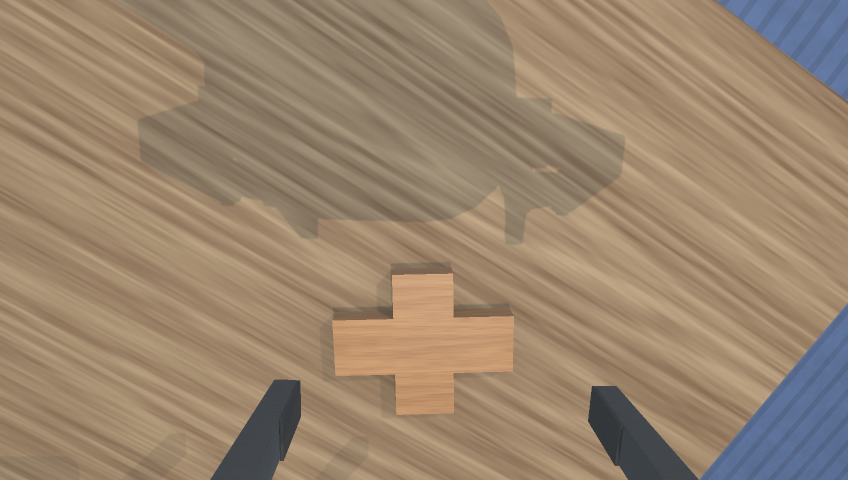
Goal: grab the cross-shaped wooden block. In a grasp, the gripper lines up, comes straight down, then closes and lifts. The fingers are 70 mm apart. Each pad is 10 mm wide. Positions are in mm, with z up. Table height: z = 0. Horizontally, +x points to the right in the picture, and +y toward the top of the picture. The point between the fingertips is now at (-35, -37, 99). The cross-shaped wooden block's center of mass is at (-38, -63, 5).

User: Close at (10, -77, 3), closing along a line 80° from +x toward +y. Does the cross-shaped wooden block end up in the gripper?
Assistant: No.
